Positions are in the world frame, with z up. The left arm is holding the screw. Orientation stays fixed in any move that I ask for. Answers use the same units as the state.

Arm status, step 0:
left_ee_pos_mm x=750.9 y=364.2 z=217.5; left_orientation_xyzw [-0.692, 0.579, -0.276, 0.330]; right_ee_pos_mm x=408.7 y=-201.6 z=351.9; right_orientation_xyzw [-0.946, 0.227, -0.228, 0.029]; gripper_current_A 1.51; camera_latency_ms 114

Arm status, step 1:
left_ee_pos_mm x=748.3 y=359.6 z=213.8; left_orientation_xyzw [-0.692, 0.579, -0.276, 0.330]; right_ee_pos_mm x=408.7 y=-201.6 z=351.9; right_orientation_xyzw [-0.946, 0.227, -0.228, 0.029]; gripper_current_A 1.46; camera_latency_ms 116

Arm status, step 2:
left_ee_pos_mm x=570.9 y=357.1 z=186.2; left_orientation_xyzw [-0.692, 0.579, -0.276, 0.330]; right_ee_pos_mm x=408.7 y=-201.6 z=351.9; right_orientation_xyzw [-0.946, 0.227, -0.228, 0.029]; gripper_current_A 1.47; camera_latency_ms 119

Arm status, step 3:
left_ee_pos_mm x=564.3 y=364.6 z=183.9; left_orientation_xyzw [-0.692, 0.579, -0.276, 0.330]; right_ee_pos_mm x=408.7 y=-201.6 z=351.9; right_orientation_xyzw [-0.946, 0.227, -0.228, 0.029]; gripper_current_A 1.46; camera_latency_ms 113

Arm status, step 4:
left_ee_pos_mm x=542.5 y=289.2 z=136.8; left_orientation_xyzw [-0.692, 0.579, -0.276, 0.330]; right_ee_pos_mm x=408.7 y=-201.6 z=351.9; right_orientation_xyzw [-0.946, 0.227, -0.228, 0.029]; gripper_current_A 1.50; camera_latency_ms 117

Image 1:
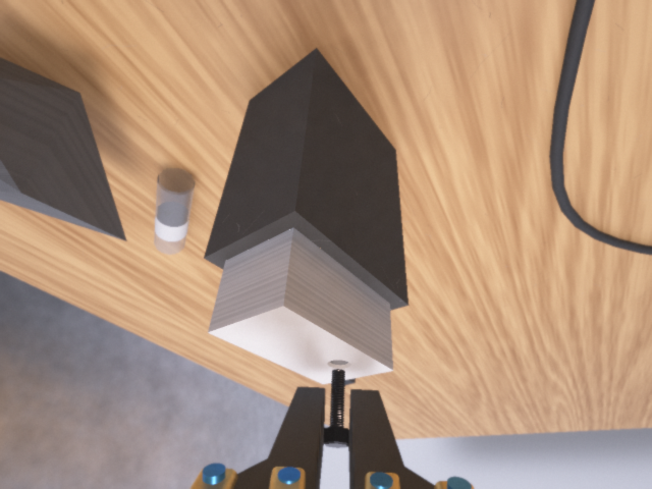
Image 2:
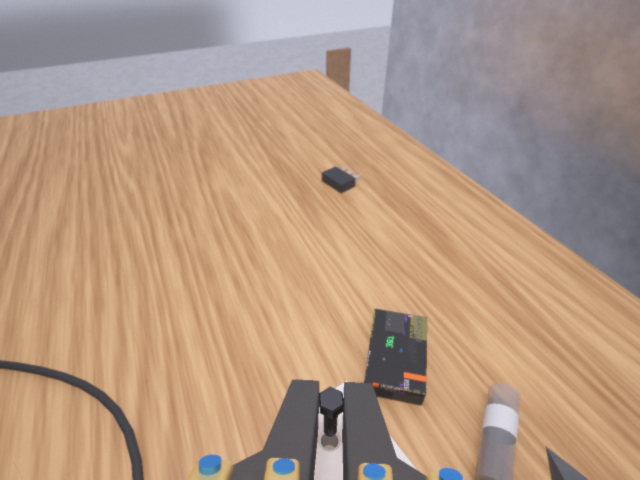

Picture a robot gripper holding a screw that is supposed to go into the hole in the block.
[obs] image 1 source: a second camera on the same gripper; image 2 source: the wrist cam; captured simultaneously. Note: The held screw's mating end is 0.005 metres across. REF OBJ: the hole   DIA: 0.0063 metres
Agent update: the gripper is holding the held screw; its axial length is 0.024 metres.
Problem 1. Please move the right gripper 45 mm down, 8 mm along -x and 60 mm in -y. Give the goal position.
x=400.7 y=-261.6 z=306.9
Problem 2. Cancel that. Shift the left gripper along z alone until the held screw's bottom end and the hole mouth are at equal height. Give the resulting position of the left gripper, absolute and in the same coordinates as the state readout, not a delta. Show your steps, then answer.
Now at x=542.5 y=289.2 z=136.8
Move by x=0.0 y=0.0 z=-1.5
x: 542.5 + 0.0 = 542.5
y: 289.2 + 0.0 = 289.2
z: 136.8 - 1.5 = 135.3
Answer: x=542.5 y=289.2 z=135.3
